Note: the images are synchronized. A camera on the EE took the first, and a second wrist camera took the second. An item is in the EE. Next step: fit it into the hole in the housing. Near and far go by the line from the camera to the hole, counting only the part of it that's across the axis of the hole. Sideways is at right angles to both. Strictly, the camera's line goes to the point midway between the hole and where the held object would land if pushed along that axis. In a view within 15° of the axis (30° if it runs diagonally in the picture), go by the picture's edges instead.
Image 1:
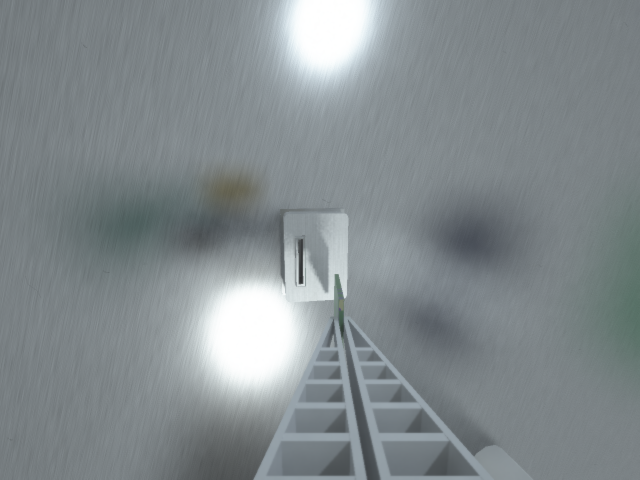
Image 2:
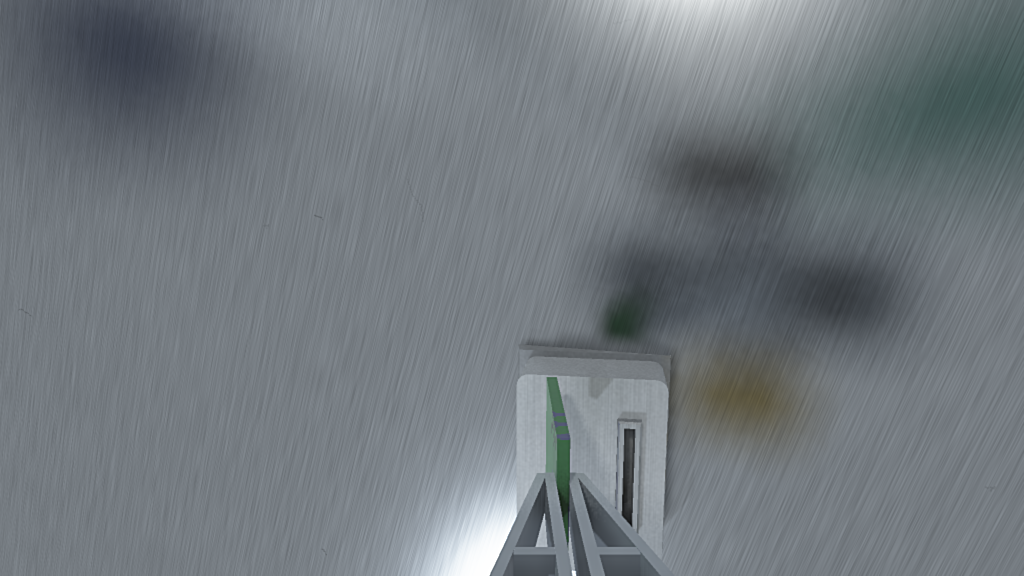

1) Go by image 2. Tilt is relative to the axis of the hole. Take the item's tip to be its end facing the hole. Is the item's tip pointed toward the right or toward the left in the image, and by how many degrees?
Toward the left, 8.9°
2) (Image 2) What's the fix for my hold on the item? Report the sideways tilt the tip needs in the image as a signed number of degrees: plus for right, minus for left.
8.9°
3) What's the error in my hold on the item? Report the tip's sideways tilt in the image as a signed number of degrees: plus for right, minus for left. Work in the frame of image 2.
-8.9°
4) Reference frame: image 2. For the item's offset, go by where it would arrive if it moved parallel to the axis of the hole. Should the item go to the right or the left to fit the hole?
It should go to the right.
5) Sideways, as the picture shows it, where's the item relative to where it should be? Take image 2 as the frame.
Too far left
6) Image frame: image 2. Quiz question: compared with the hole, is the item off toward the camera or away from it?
Toward it
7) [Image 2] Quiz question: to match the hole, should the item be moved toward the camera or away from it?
Away from it
